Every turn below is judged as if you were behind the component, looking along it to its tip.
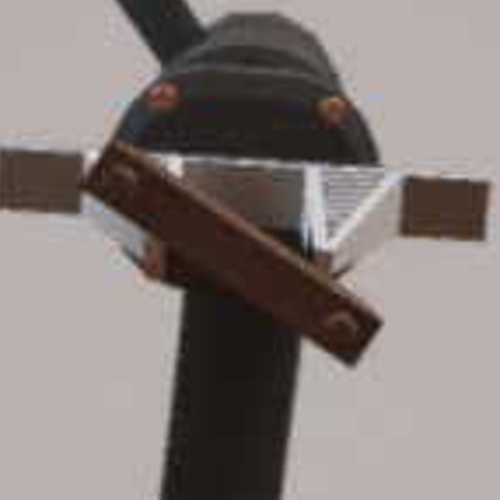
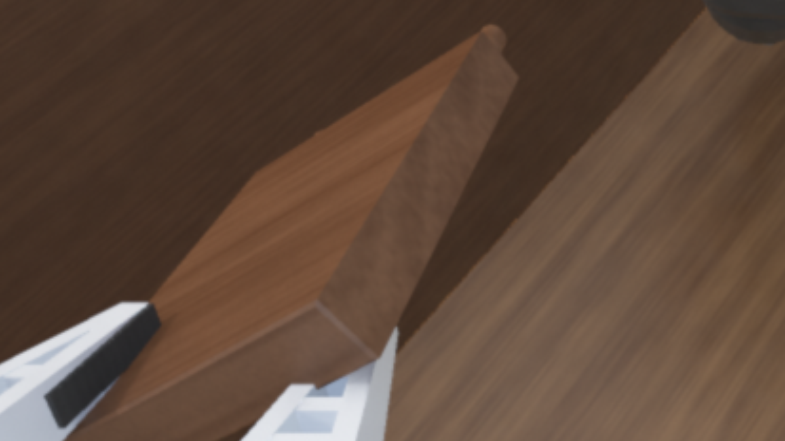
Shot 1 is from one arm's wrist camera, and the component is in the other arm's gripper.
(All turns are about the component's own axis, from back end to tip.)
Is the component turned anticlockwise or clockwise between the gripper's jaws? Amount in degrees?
anticlockwise, 30 deg
